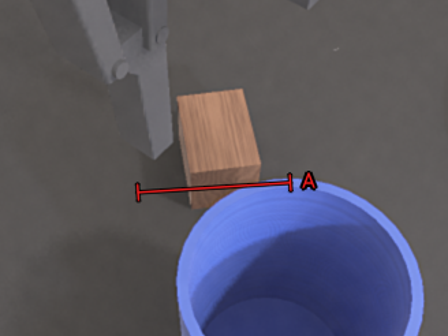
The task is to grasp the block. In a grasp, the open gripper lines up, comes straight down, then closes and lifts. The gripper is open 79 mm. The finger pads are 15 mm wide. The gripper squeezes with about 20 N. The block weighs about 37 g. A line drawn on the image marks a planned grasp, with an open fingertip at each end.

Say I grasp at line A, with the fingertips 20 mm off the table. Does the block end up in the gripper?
Yes
